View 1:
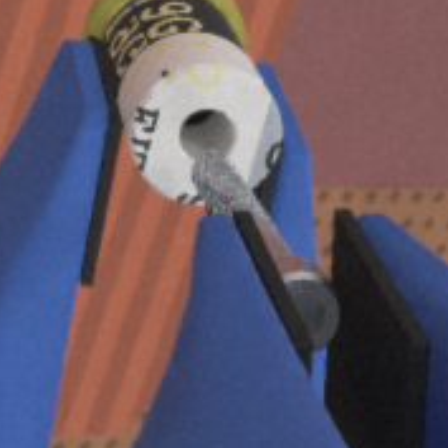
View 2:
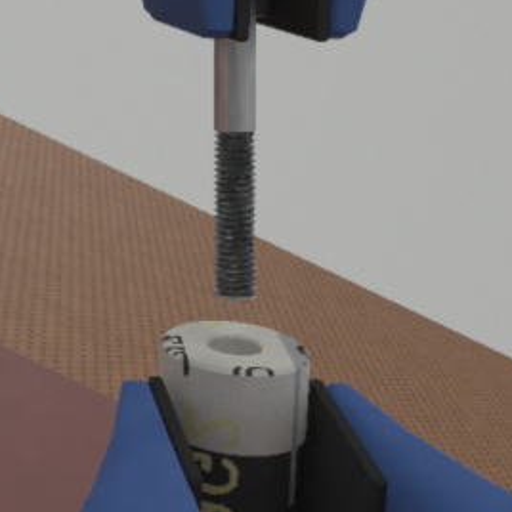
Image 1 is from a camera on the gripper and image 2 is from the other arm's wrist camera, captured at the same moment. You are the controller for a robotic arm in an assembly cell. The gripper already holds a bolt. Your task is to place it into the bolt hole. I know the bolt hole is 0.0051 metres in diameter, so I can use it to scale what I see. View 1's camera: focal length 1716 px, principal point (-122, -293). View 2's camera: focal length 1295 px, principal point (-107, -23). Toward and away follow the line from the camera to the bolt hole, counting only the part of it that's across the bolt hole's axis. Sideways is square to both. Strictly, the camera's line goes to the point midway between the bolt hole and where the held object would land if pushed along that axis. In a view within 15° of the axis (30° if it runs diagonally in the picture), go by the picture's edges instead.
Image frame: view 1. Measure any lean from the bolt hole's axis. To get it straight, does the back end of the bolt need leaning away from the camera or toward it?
Away from the camera
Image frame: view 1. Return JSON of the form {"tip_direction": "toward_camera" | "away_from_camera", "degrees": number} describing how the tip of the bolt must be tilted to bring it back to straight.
{"tip_direction": "toward_camera", "degrees": 6}
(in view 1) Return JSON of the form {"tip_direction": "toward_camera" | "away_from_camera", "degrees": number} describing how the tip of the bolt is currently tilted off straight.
{"tip_direction": "away_from_camera", "degrees": 6}
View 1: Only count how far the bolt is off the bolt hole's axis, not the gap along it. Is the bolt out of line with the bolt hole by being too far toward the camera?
No
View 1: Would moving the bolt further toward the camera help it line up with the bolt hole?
Yes
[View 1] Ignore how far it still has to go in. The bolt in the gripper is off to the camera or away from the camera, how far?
Away from the camera, 0.7 mm.
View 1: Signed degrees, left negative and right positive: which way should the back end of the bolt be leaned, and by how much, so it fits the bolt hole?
-3°
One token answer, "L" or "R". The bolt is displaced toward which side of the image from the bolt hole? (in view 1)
L
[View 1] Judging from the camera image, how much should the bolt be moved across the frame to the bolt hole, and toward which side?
1.0 mm toward the right
